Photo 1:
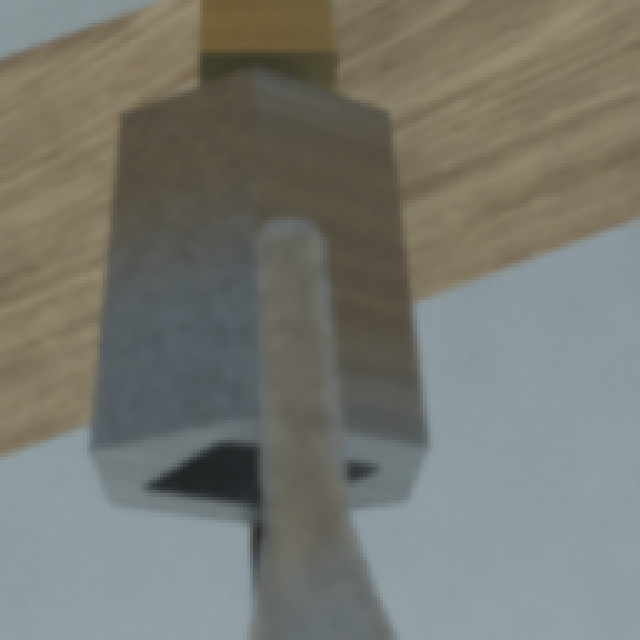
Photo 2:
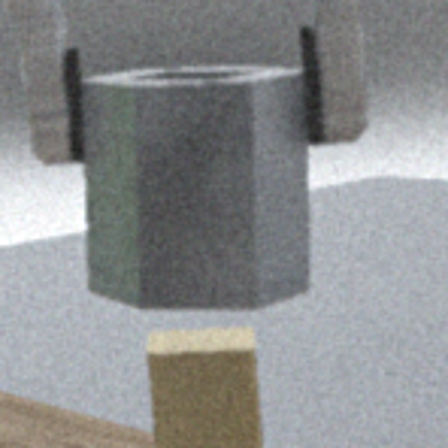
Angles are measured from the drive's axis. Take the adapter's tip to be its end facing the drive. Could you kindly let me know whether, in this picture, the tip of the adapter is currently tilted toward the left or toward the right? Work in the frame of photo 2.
The tip is tilted toward the left.
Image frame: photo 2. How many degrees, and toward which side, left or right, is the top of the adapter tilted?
3 degrees, right
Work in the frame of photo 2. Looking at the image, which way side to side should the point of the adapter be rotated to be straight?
Right
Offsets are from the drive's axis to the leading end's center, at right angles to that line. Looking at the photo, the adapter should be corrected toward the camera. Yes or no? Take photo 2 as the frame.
No
